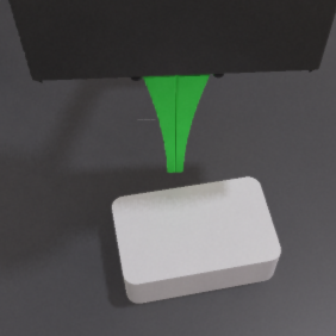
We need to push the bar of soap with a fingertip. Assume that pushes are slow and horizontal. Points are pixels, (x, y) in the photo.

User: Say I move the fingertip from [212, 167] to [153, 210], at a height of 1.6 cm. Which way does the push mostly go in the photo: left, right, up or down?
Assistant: left

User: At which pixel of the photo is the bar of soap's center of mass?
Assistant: [194, 239]

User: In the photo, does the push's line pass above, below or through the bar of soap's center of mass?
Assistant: Above it

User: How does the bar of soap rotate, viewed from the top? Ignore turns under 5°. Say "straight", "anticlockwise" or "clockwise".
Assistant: anticlockwise
